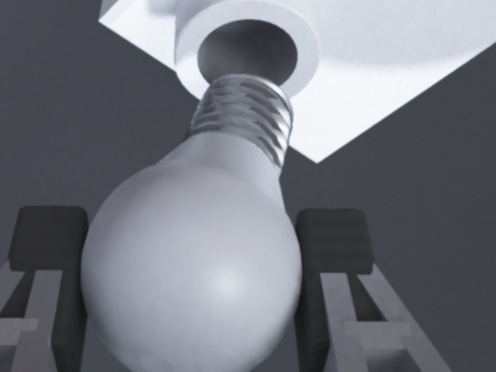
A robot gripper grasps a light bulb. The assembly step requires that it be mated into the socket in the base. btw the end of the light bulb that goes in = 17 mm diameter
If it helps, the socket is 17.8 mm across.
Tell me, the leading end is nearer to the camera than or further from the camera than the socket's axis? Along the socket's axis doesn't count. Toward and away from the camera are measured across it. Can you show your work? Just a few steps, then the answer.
Leading end at (248, 109), socket at (247, 59)
Gap along the axis ≈ 4.9 mm
Pushed straight in, it lands at (247, 90)
Its miss has a component of 30.4 px further from the camera
Scale that way ≈ 4.2 px/mm
Offset = 30.4 / 4.2 = 7.2 mm
So: further
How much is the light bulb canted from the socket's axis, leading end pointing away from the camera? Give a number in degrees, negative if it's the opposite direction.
6
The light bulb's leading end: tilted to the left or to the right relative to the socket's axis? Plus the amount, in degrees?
right, 15 degrees
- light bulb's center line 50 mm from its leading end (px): (158, 360)
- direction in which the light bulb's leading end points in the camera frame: [0.27, -0.57, 0.78]
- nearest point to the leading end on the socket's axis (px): (248, 78)
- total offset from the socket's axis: 7.3 mm
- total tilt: 16 degrees
